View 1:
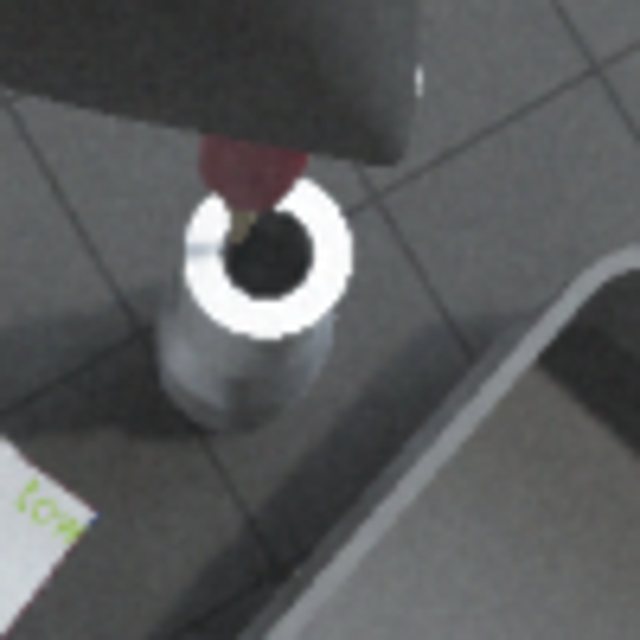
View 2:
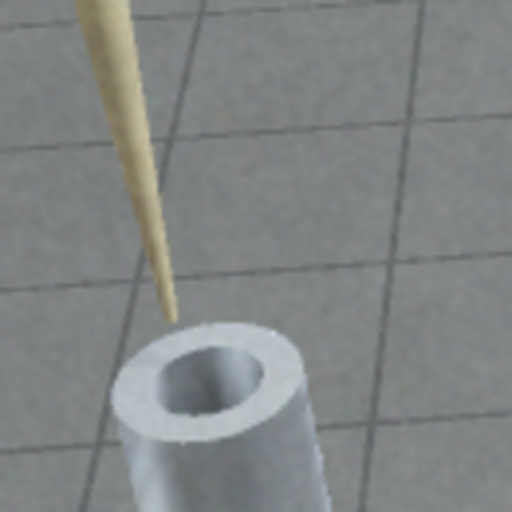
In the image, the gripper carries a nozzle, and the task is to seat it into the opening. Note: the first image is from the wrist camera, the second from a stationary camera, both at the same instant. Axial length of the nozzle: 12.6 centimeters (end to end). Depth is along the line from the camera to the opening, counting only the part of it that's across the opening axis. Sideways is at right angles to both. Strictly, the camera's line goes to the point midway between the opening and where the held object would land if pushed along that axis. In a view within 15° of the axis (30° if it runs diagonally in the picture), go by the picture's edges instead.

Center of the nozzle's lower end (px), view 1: (235, 239)
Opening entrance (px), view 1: (267, 253)
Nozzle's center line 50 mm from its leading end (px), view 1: (253, 154)
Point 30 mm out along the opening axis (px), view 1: (281, 210)
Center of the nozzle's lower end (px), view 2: (171, 318)
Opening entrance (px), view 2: (207, 381)
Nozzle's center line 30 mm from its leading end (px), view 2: (108, 37)
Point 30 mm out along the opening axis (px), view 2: (147, 105)
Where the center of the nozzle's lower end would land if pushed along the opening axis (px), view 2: (182, 366)
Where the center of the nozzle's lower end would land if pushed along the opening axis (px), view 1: (234, 246)

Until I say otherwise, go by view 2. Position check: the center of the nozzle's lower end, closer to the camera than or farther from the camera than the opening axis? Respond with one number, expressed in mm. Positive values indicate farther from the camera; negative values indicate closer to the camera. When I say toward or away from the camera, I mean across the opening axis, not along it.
2.9

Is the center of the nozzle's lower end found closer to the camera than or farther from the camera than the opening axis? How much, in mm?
Farther, 2.9 mm

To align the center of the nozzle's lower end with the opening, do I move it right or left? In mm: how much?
Right, 1.9 mm

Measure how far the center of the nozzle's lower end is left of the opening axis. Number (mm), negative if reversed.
1.9
